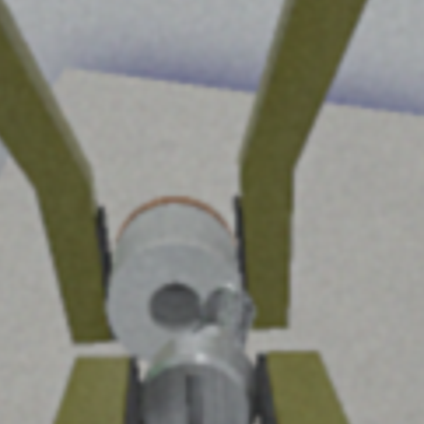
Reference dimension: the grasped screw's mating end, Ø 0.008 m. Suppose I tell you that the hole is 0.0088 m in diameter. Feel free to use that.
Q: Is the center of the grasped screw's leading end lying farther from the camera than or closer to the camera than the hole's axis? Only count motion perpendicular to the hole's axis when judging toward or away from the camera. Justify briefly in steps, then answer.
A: Tip at (228, 309), hole at (175, 308)
Gap along the axis ≈ 12.6 mm
Pushed straight in, it lands at (225, 278)
Its miss has a component of 26.9 px closer to the camera
Scale that way ≈ 5.77 px/mm
Offset = 26.9 / 5.77 = 4.7 mm
Final answer: closer
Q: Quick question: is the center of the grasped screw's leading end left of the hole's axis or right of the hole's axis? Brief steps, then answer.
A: Tip at (228, 309), hole at (175, 308)
Gap along the axis ≈ 12.6 mm
Pushed straight in, it lands at (225, 278)
Its miss has a component of 51.5 px right
Scale that way ≈ 6.17 px/mm
Offset = 51.5 / 6.17 = 8.3 mm
Final answer: right
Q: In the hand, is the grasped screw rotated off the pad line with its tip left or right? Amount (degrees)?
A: 9 deg right
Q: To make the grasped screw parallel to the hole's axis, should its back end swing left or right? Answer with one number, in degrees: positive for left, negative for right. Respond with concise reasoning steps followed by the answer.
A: Tip at (228, 309)
30 mm back along its center line: (200, 396)
If it were straight, that would be at (238, 400)
The difference has a component of 38.5 px left
At about 7.84 px/mm, that's 38.5 / 7.84 = 4.9 mm
Its back end leans asin(4.9 / 30) = 9° that way, so its tip points right
Final answer: -9
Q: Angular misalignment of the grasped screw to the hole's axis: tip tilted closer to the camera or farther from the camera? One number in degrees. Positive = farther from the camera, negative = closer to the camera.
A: +1
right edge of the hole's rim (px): (202, 306)
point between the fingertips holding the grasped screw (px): (198, 384)
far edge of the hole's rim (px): (177, 332)
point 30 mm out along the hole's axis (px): (175, 391)
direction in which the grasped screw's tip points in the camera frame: [0.11, -0.47, 0.87]
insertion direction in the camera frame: [-0.06, -0.49, 0.87]
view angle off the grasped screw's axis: 23 deg
